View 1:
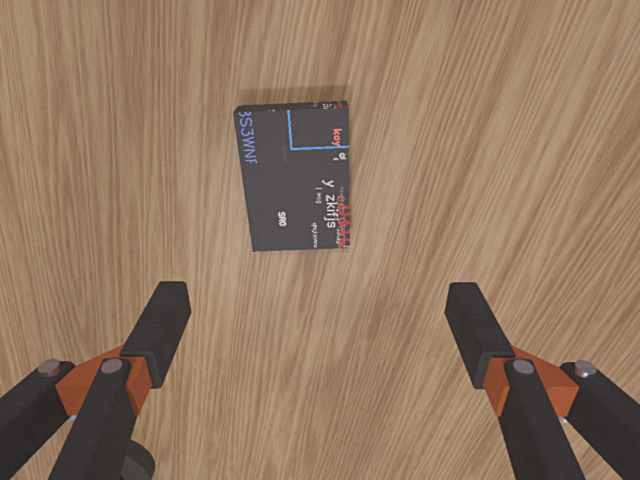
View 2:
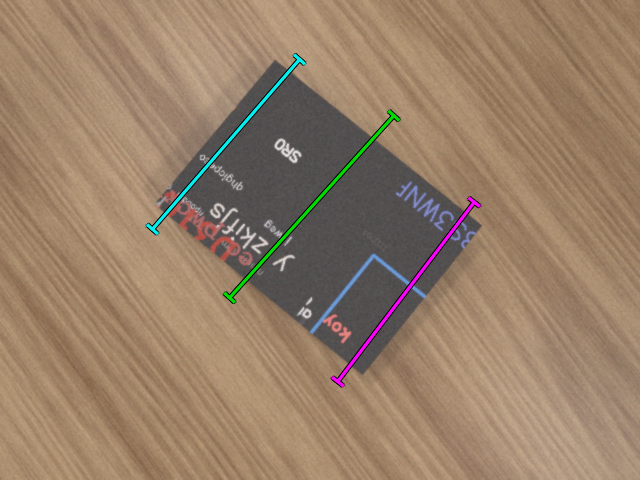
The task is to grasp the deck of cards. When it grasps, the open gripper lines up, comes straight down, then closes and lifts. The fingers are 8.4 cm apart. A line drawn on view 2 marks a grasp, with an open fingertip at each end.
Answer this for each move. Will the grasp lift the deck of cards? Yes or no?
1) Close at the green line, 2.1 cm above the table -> No
